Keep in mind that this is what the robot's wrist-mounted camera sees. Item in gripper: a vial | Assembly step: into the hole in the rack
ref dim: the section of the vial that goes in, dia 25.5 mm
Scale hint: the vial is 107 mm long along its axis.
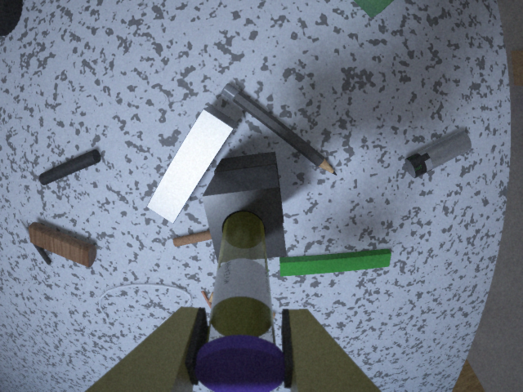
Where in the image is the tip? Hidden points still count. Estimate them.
[243, 229]
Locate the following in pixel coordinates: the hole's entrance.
[243, 230]
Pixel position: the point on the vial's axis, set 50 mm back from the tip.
[242, 276]
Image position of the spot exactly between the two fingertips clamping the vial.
[244, 320]
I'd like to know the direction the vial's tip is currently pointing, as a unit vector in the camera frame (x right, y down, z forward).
[-0.04, -0.36, 0.93]
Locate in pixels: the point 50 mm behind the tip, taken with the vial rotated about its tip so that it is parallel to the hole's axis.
[237, 276]
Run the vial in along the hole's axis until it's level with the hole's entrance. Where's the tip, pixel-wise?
[243, 228]
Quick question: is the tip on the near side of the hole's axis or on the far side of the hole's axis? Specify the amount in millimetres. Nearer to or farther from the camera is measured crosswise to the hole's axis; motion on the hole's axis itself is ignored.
near side, 1 mm
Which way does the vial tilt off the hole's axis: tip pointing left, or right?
left
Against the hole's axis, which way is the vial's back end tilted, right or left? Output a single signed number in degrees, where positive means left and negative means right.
-3
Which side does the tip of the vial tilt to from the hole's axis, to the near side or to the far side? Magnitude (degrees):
far side, 1 deg
